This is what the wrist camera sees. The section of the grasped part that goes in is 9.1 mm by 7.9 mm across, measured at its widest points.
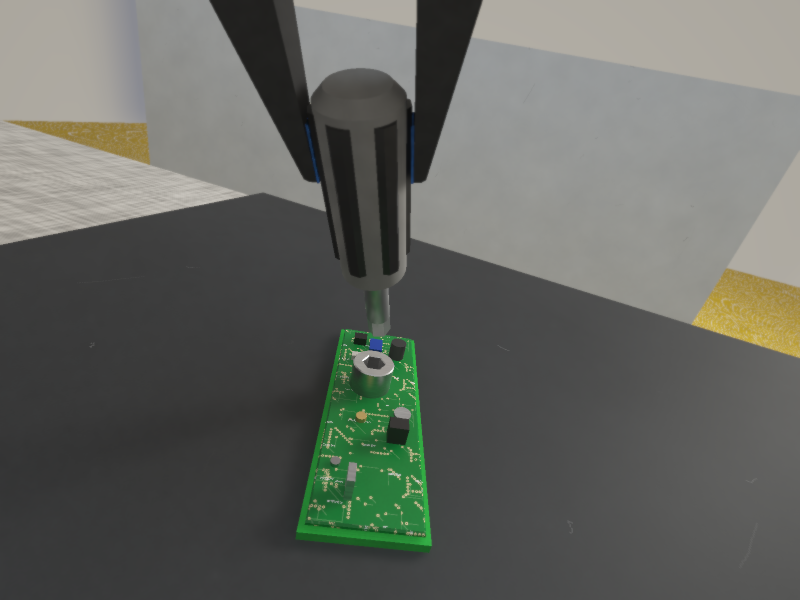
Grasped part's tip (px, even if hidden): [379, 329]
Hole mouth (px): [374, 362]
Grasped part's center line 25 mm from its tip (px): [376, 290]
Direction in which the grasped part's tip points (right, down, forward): [0.01, 0.62, 0.78]
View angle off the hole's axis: 53.8 degrees
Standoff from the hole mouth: 13.3 mm
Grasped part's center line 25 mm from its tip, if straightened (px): [390, 274]
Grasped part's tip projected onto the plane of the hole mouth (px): [374, 355]
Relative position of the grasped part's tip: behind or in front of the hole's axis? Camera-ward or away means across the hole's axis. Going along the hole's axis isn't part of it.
Behind
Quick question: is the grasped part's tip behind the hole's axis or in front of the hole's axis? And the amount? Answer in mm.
4.9 mm behind
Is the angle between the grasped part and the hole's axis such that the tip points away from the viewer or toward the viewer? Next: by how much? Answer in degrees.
25.3 degrees away
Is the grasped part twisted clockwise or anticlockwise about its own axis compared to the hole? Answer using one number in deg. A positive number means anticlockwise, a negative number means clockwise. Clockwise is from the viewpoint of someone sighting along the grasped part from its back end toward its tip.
0.0
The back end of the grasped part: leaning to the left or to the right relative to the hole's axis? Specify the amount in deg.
9.2 degrees left
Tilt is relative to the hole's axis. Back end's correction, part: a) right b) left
a
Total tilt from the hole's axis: 26.8 degrees
